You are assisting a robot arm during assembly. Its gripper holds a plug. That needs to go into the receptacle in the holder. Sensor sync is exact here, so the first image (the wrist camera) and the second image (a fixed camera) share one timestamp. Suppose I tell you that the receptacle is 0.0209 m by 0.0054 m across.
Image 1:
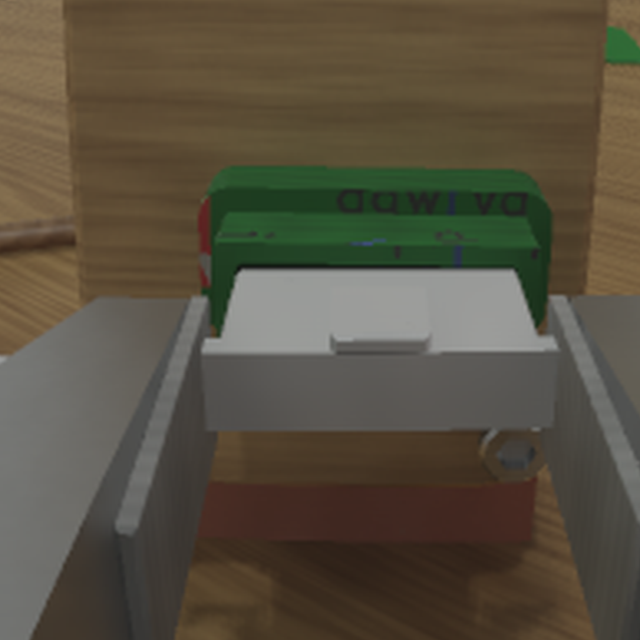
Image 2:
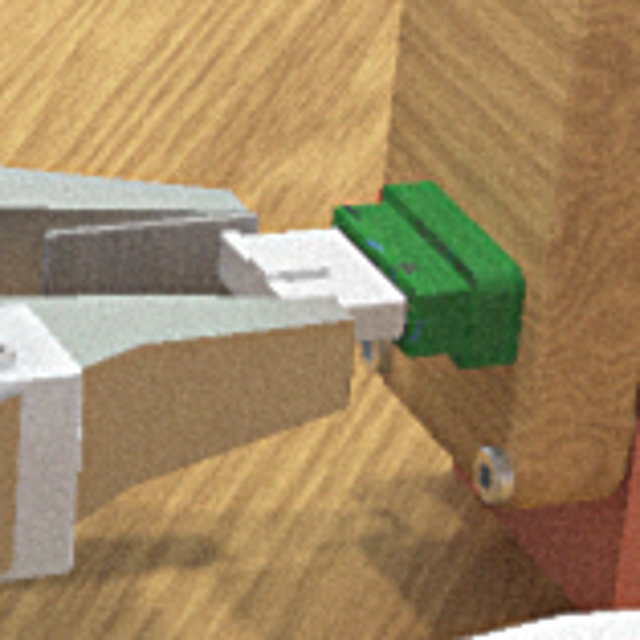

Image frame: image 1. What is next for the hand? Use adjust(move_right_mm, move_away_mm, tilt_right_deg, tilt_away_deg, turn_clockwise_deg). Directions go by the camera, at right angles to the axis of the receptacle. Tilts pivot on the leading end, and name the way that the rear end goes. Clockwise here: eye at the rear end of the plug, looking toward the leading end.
adjust(0.0, 0.0, 0, 0, 1)
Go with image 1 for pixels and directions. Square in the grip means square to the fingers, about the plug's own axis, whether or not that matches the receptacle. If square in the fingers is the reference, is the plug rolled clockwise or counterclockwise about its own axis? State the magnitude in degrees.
0.0 degrees
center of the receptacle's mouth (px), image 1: (376, 299)
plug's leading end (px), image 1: (376, 300)
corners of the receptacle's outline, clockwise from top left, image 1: (234, 262), (519, 266), (514, 333), (236, 329)
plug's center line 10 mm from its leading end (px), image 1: (379, 361)
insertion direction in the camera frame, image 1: [0.00, -0.31, 0.95]
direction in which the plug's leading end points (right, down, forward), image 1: [0.00, -0.31, 0.95]
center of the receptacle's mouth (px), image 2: (370, 281)
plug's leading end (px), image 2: (369, 281)
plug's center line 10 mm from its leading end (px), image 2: (290, 290)
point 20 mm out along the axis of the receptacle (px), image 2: (210, 297)
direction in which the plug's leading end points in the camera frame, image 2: [0.88, -0.11, 0.46]
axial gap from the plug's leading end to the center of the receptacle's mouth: 0.2 mm
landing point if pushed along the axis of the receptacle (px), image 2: (370, 281)
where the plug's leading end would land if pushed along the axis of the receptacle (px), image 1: (376, 299)
